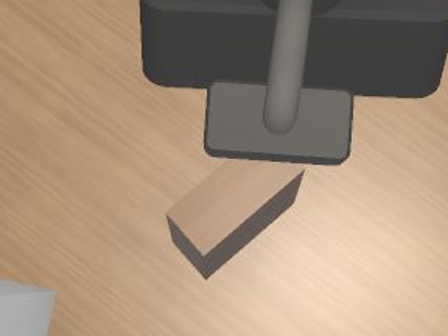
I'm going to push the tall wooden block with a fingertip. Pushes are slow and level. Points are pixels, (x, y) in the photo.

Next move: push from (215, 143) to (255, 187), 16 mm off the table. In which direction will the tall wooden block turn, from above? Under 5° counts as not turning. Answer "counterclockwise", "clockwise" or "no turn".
clockwise
